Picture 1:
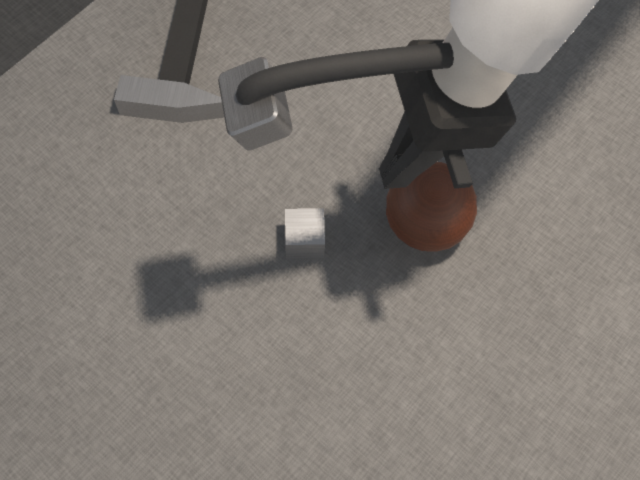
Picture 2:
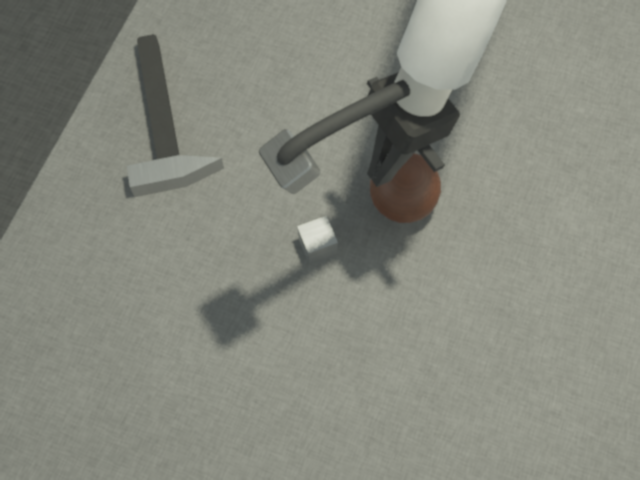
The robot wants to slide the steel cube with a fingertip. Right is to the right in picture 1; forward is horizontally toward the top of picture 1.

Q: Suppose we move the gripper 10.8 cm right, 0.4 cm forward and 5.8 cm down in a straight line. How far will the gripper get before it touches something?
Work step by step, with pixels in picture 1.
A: Path of the gripper's tip: [392, 177] to [524, 208]
Height above the table: 12.4 cm to 6.6 cm
Nothing is in the way.
Answer: All the way
